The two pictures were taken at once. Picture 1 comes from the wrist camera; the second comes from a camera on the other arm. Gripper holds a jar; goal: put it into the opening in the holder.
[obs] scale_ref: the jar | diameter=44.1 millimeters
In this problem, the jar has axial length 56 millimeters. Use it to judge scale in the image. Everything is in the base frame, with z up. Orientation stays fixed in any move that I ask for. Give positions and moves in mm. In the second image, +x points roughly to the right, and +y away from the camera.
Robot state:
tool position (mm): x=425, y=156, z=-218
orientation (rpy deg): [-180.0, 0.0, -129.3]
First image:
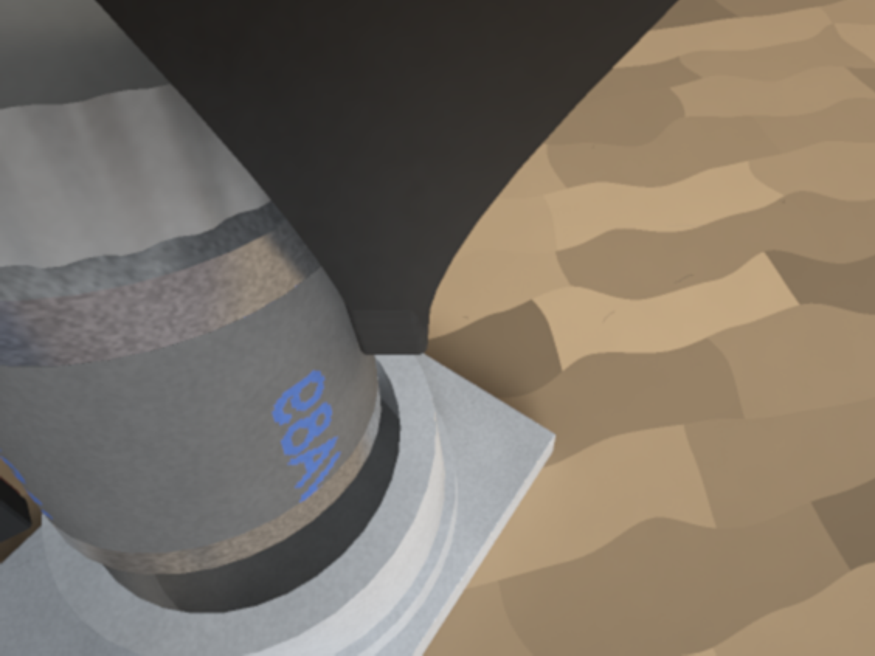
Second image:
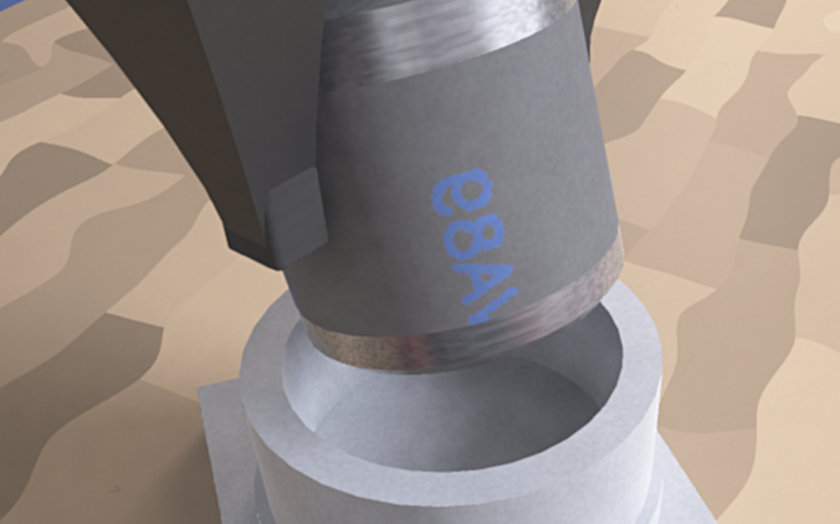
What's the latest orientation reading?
[-180.0, 0.0, -129.3]
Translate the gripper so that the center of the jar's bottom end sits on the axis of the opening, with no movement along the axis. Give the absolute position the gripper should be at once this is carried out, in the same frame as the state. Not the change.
x=423, y=157, z=-218
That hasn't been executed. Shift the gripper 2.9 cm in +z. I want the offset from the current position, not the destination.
x=0, y=0, z=29
